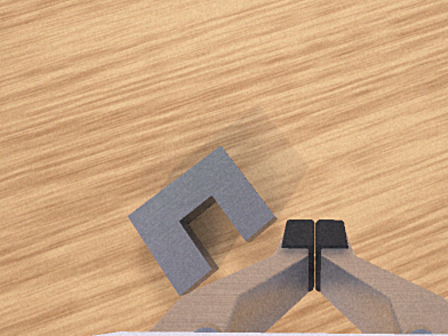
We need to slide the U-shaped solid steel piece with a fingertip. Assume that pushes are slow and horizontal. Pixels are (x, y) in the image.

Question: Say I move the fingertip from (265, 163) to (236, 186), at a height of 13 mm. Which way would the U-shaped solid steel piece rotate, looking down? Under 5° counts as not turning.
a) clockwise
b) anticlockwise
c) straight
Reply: c
